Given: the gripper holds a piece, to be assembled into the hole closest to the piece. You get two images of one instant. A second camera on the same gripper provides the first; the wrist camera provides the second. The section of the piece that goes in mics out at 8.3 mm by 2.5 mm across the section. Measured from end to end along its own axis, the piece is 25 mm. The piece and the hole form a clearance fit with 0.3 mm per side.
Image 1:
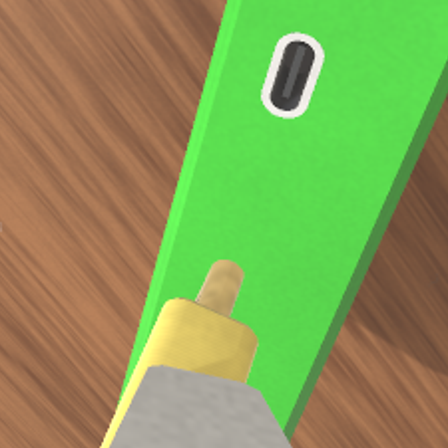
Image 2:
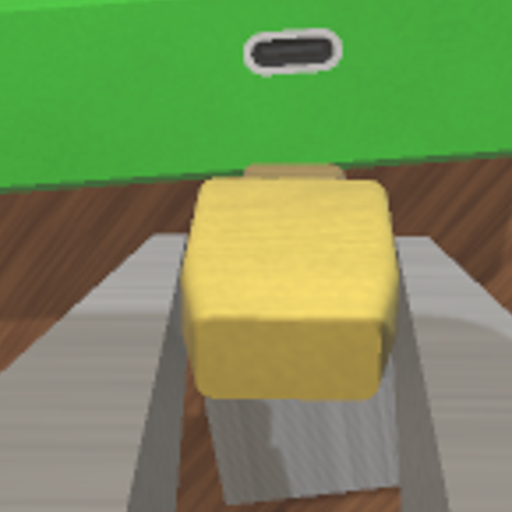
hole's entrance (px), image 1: [292, 76]
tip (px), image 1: [216, 293]
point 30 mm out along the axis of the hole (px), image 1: [210, 296]
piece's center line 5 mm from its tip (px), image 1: [197, 344]
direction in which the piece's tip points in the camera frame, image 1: [0.26, -0.52, 0.81]
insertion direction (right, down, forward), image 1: [0.26, -0.52, 0.81]
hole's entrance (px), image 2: [292, 51]
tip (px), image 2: [294, 176]
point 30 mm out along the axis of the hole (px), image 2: [286, 172]
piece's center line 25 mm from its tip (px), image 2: [287, 358]
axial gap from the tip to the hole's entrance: 30 mm
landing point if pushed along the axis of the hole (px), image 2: [298, 54]
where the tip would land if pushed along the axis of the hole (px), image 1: [297, 73]
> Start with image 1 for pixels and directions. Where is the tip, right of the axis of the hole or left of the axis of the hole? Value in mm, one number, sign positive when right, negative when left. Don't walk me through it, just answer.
0
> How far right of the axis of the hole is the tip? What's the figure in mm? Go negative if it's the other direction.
0
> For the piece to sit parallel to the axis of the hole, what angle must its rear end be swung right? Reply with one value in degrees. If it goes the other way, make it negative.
+0.5
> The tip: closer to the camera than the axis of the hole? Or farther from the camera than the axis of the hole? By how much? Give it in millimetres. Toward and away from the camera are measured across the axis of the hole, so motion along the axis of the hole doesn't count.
closer, 1 mm
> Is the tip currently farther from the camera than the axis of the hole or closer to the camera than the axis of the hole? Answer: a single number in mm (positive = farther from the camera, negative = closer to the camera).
-1
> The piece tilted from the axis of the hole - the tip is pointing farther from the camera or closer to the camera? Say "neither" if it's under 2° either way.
neither
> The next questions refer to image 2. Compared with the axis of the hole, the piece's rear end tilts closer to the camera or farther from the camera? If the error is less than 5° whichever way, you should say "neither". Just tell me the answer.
neither
